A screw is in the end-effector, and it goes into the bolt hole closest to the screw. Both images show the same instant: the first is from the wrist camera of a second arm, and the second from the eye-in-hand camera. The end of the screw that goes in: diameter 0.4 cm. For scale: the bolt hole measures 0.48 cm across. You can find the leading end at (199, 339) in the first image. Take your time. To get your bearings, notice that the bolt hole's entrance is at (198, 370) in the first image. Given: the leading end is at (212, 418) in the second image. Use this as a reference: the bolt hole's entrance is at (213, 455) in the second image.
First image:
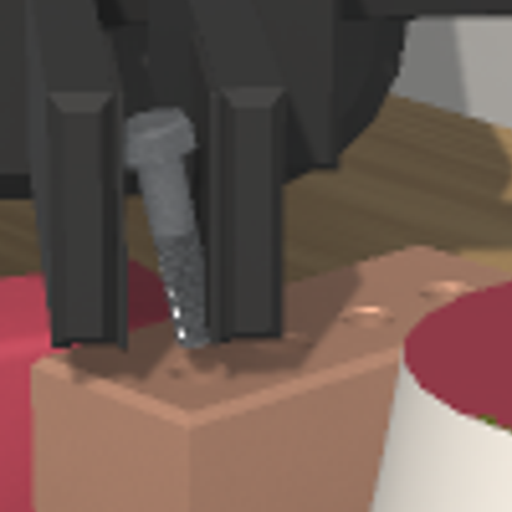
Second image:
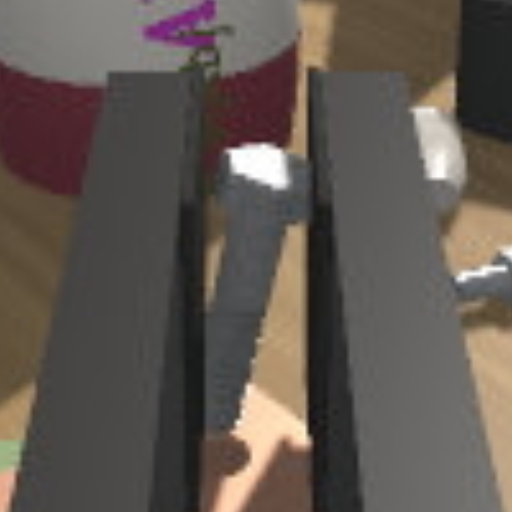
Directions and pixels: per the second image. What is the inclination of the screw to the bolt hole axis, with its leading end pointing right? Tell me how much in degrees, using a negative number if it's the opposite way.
-12
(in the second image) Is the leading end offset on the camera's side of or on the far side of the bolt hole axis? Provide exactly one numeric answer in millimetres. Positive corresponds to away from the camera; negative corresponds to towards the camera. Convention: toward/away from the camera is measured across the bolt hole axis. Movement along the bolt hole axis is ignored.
+0.3
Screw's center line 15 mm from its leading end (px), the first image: (161, 175)
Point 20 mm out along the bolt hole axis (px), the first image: (197, 146)
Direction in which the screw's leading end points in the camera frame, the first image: [0.21, 0.89, 0.40]
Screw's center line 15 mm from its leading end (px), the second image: (256, 231)
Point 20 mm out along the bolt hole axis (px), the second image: (209, 201)
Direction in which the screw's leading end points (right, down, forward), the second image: [-0.21, 0.89, 0.42]
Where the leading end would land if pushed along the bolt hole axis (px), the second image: (212, 452)
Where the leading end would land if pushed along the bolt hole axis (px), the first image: (199, 371)
